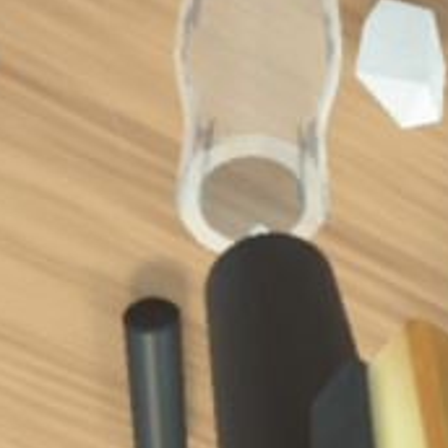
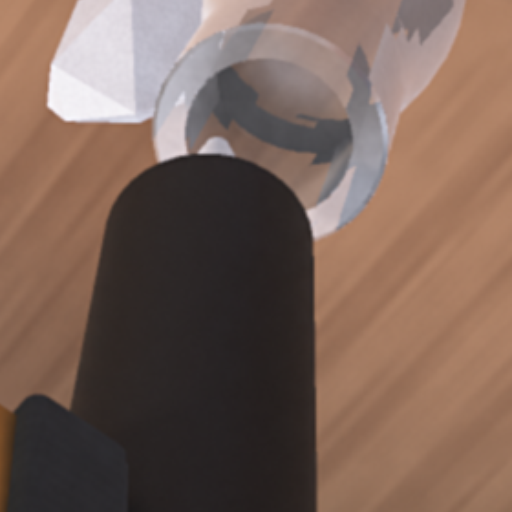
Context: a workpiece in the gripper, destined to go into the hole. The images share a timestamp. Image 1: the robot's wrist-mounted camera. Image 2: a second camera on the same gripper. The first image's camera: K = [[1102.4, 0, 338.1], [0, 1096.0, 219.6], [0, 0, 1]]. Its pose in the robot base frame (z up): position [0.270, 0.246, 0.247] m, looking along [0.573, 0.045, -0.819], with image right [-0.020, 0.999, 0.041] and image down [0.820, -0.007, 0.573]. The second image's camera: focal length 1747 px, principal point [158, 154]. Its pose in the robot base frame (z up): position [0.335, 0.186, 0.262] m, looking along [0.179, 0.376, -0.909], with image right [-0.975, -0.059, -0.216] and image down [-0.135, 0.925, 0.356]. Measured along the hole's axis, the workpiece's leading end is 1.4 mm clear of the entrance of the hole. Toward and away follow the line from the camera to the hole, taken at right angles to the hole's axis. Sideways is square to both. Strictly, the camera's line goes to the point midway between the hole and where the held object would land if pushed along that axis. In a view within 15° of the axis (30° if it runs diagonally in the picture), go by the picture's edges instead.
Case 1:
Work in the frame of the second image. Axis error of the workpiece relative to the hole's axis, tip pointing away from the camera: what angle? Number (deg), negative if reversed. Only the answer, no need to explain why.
-3
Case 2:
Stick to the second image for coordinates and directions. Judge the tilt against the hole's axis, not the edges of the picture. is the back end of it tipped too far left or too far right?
right
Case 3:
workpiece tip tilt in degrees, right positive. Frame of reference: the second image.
-10
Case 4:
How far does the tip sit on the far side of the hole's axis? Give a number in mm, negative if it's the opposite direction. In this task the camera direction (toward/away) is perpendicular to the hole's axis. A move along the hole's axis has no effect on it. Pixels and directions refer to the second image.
+2.2
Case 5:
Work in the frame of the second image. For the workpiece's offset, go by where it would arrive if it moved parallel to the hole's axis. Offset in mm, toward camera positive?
-2.2 mm
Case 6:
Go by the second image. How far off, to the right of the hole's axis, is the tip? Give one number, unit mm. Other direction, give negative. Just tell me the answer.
-3.6
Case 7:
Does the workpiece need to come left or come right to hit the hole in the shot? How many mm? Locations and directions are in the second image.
Right, 3.6 mm
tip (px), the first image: [259, 231]
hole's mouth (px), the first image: [252, 201]
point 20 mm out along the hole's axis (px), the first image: [248, 294]
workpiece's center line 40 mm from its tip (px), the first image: [292, 403]
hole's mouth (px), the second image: [268, 139]
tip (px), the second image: [217, 147]
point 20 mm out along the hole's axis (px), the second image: [225, 231]
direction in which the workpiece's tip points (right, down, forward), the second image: [0.07, -0.47, 0.88]
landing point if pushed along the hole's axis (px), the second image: [220, 142]
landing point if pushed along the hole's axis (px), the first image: [259, 226]
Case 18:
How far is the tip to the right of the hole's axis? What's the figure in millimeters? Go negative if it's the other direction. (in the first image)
+1.1
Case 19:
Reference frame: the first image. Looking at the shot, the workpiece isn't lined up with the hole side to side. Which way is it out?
Right
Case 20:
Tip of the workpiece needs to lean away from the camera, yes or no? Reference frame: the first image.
No
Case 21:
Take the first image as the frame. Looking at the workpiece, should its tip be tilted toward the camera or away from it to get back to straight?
toward
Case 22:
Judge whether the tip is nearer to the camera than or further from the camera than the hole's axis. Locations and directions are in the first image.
further
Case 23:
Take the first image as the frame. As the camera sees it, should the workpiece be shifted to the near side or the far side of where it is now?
the near side
